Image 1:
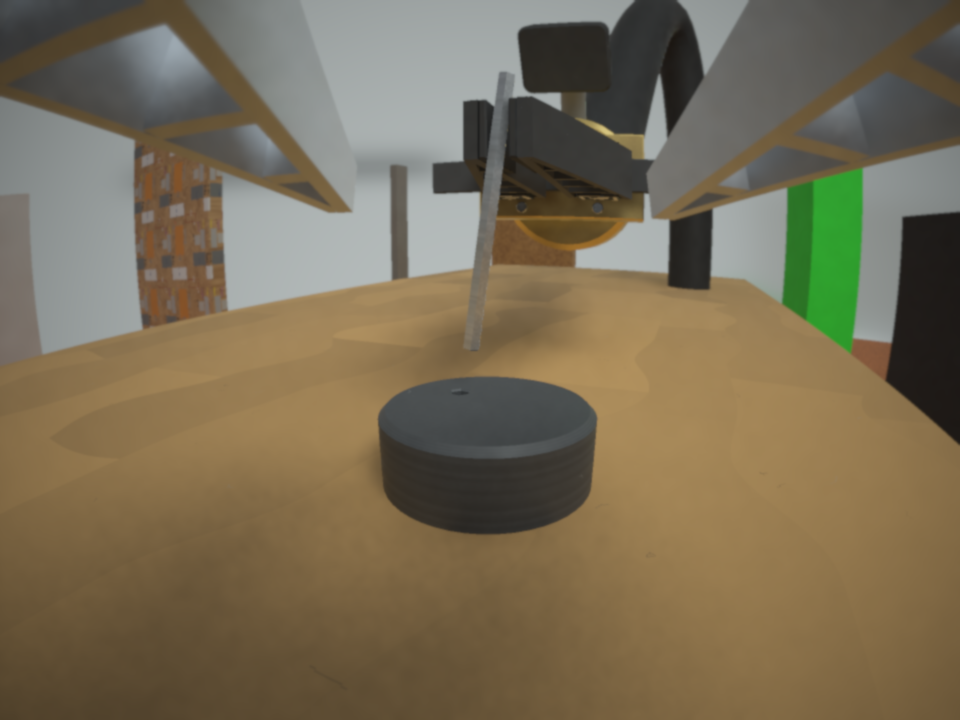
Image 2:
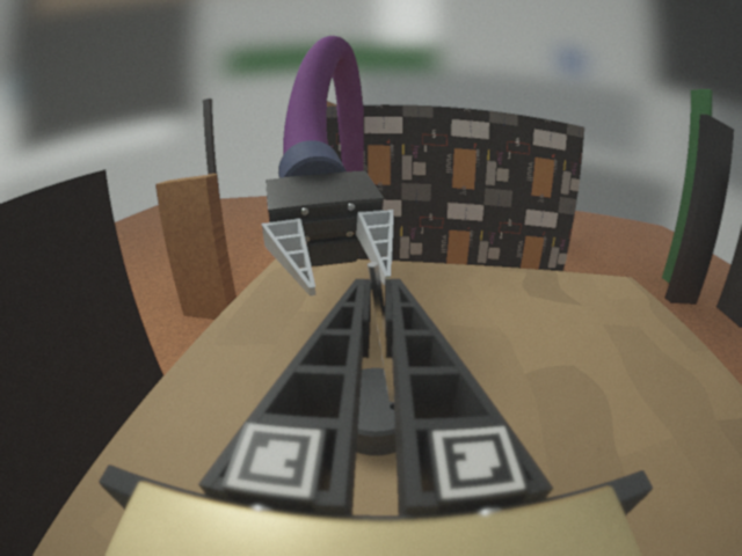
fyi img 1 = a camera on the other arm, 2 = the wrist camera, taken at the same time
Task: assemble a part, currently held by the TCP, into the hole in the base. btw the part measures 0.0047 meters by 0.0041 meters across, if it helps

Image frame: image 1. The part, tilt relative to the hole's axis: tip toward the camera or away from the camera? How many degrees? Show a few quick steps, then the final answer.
Tip at (471, 348)
50 mm back along its center line: (495, 160)
If it were straight, that would be at (470, 160)
The difference has a component of 1.3 px toward the camera
At about 0.6 px/mm, that's 1.3 / 0.6 = 2.2 mm
Its back end leans asin(2.2 / 50) = 3° that way, so its tip points away from the camera
Final answer: away, 3°
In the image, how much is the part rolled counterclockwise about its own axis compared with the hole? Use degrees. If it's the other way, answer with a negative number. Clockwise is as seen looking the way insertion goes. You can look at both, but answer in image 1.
-1
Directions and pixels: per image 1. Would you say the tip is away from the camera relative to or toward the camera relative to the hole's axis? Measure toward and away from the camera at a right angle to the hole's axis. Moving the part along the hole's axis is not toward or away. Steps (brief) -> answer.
Image 1: tip at (471, 348), hole at (459, 391)
Image 2: tip at (392, 399), hole at (394, 406)
Let g be the gap along the axis, d the offset away from image 1's camera, and s the offset to the right in image 1
s ≈ 3.1 mm
In image 1 it looks 11.5 mm out along the axis: 0.95 g + 0.31 d = 11.5
In image 2 it looks 3.6 mm out along the axis: 0.68 g - 0.67 d - 0.3 s = 3.6
Solving: g = 10.8 mm, d = 4.2 mm
Final answer: away
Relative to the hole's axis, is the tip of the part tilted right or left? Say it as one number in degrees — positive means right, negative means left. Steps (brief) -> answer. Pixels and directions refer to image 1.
Tip at (471, 348)
50 mm back along its center line: (495, 160)
If it were straight, that would be at (470, 160)
The difference has a component of 24.9 px right
At about 3.91 px/mm, that's 24.9 / 3.91 = 6.4 mm
Its back end leans asin(6.4 / 50) = 7° that way, so its tip points left
Final answer: -7
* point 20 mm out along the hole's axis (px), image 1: (459, 317)
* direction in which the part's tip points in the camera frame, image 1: [-0.13, 0.95, 0.28]
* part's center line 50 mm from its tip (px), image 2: (380, 316)
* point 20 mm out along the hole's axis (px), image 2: (396, 379)
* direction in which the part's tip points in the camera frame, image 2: [0.14, 0.89, 0.44]
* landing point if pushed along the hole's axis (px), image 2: (391, 413)
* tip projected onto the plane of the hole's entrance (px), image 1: (471, 387)
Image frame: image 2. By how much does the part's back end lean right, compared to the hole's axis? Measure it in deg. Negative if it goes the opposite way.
-8
